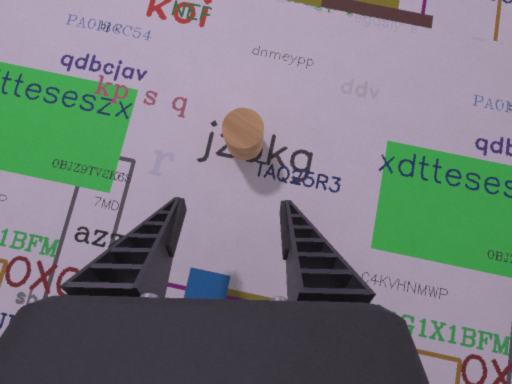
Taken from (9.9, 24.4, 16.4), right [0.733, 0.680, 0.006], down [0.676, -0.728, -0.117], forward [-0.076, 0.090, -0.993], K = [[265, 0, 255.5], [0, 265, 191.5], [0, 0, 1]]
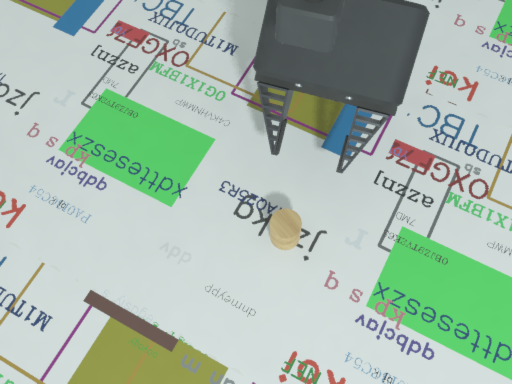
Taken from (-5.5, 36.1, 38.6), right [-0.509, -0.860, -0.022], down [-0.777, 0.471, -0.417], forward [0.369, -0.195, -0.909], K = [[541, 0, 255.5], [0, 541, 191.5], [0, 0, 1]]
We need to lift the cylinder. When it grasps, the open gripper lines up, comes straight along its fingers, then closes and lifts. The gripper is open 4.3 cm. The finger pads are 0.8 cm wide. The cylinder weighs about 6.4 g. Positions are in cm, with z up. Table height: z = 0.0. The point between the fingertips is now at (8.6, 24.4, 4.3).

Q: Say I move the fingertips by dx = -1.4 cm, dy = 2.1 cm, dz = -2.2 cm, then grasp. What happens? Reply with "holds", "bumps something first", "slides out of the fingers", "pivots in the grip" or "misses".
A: misses

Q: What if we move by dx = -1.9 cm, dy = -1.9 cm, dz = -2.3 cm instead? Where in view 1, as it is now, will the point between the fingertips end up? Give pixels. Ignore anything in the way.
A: (187, 209)

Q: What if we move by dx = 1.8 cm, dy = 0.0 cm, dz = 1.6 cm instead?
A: (262, 232)

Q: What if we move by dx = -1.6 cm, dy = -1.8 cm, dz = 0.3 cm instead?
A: (177, 209)
